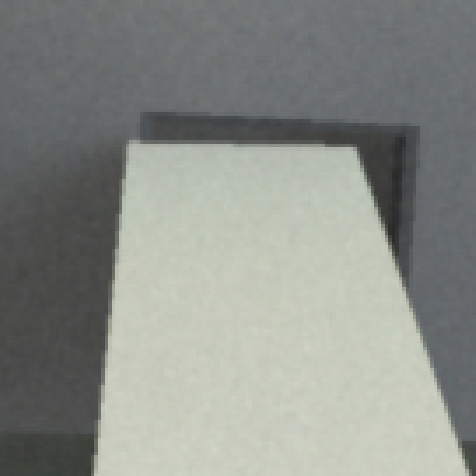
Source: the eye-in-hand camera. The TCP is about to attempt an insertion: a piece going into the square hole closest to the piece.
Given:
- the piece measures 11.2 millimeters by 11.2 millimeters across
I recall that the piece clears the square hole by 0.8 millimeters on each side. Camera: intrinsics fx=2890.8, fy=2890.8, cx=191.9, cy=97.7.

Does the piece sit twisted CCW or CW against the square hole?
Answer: It sits twisted 2° CCW.

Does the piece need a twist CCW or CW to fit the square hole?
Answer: It needs a 2° twist CW.

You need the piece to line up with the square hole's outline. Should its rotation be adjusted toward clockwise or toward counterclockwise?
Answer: It should be adjusted toward clockwise.

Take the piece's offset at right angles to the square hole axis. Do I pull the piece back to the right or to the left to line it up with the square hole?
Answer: right

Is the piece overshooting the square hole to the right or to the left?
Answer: left

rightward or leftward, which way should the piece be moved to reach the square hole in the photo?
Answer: rightward
